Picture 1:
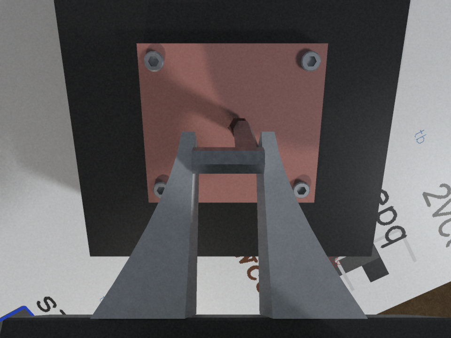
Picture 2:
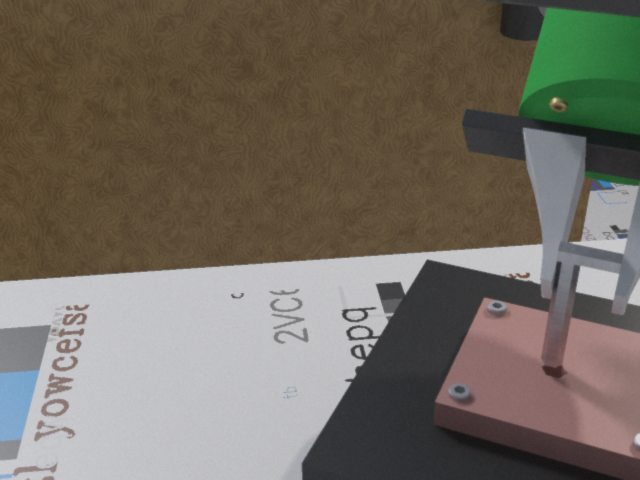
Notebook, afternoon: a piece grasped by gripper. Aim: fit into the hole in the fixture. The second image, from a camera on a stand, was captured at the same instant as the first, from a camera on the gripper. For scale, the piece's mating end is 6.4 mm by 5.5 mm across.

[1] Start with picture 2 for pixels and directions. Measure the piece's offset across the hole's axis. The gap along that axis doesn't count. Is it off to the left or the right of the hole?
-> left
